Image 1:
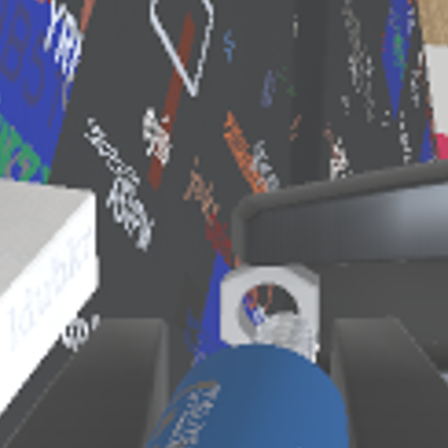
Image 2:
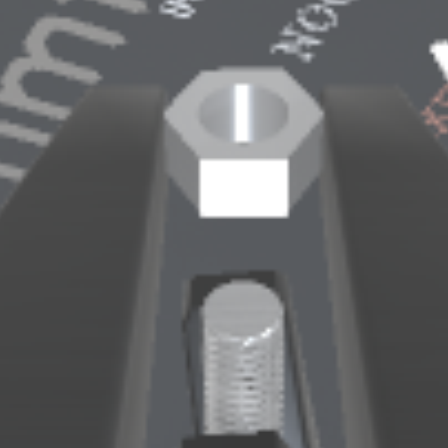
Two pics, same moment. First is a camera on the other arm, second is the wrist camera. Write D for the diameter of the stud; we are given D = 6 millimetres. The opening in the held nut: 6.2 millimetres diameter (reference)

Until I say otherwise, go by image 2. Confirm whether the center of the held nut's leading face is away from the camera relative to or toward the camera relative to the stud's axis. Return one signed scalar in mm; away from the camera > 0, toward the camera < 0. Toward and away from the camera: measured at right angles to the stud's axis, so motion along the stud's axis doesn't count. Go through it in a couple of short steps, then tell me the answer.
Image 2: leading end at [243, 170], stud at [242, 308]
Image 1: leading end at [268, 314], stud at [285, 343]
Let g be the gap along the axis, d the offset away from image 2's camera, and s the offset to the right in image 2
s ≈ 0.1 mm
In image 2 it looks 9.3 mm out along the axis: 0.7 g + 0.71 d = 9.3
In image 1 it looks -2.5 mm across the axis (right is positive): -0.96 d + 0.27 s = -2.5
Solving: g = 10.6 mm, d = 2.6 mm
So: 2.6
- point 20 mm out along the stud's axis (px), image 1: [301, 291]
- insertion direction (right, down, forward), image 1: [-0.08, 0.15, -0.98]
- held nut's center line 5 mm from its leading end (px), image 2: [243, 114]
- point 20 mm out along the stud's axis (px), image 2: [241, 87]
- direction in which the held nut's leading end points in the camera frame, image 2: [0.00, 0.85, 0.53]
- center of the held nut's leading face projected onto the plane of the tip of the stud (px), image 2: [244, 282]
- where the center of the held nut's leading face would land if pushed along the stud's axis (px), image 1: [257, 343]
